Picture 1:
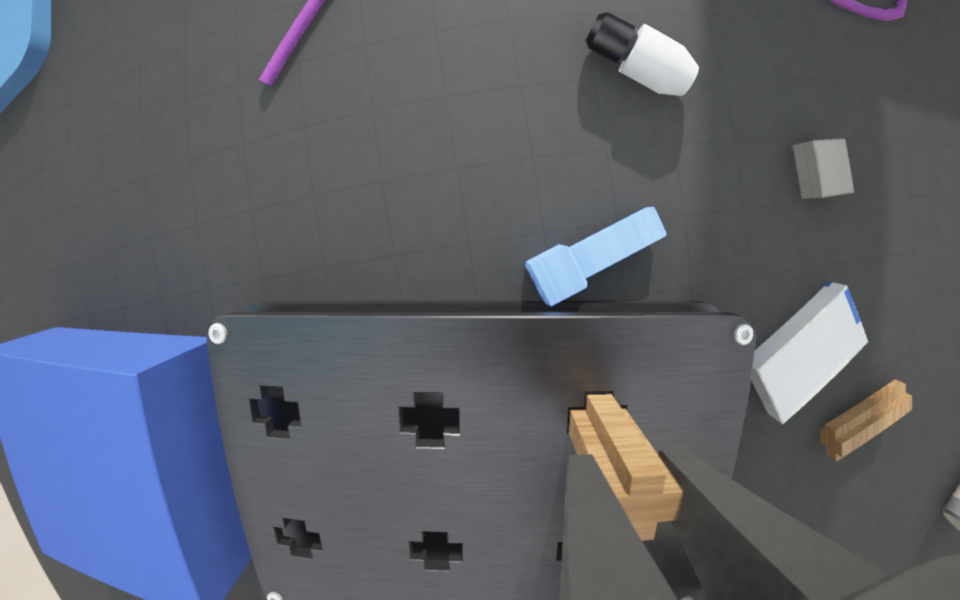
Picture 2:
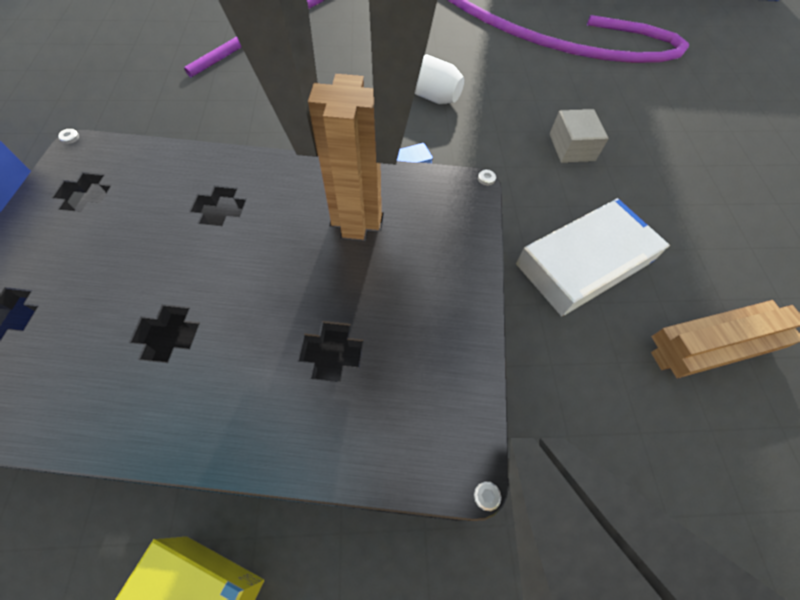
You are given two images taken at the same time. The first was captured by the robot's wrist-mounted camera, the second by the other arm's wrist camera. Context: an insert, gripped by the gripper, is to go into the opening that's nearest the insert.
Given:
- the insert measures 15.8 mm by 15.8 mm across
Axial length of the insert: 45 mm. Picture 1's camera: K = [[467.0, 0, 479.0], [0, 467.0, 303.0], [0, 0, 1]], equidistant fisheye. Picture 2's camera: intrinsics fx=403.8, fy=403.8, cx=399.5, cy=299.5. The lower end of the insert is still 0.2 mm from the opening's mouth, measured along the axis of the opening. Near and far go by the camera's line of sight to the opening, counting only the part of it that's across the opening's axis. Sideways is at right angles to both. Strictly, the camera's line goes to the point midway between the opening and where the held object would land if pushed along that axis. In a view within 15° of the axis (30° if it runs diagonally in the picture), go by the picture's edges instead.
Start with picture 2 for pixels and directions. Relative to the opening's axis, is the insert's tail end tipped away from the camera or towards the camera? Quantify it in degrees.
0.0°
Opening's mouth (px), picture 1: (597, 419)
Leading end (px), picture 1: (597, 421)
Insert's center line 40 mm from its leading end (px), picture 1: (637, 496)
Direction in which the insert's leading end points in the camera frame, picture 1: [0.02, -0.16, 0.99]
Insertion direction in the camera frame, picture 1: [0.02, -0.16, 0.99]
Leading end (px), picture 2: (356, 219)
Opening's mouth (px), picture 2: (356, 219)
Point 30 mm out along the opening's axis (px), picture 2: (350, 146)
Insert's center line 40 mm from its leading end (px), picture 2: (346, 113)
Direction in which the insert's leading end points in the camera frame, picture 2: [-0.03, 0.48, 0.88]
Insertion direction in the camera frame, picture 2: [-0.03, 0.48, 0.88]
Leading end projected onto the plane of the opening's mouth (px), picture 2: (356, 219)
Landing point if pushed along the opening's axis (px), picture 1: (597, 420)
